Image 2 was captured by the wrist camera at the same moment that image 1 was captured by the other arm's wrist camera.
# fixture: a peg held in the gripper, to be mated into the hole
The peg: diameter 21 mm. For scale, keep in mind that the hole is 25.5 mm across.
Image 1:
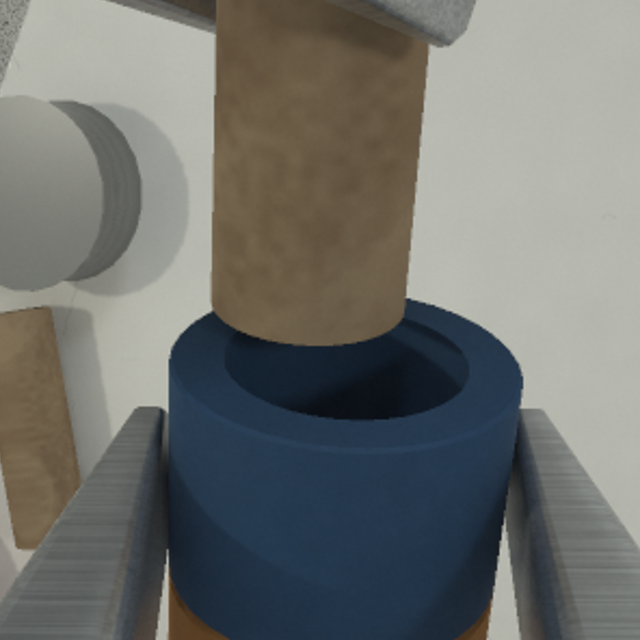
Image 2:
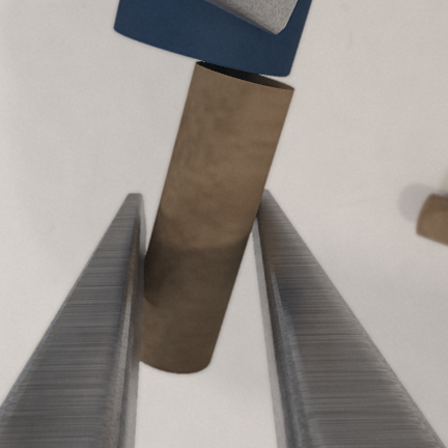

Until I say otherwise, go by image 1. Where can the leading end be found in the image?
[307, 302]
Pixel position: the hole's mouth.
[346, 359]
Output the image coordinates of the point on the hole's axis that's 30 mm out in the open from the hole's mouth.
[367, 71]
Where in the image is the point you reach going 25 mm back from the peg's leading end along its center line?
[320, 74]
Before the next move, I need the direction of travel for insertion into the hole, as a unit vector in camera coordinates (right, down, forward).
[-0.05, 0.88, 0.47]
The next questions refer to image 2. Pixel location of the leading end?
[245, 75]
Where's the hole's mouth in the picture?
[201, 52]
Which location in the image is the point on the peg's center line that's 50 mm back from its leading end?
[184, 290]
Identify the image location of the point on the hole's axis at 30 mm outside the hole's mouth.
[165, 190]
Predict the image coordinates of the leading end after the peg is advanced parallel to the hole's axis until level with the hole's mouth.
[248, 64]
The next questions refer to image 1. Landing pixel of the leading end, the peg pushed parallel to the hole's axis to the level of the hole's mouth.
[306, 320]
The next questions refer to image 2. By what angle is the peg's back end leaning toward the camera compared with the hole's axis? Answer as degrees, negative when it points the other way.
0.0
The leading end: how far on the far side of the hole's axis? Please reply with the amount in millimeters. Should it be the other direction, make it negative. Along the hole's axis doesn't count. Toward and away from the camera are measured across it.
1.0
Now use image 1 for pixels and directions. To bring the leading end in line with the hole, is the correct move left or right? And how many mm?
right, 4.4 mm
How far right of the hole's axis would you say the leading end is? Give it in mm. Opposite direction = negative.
-4.4
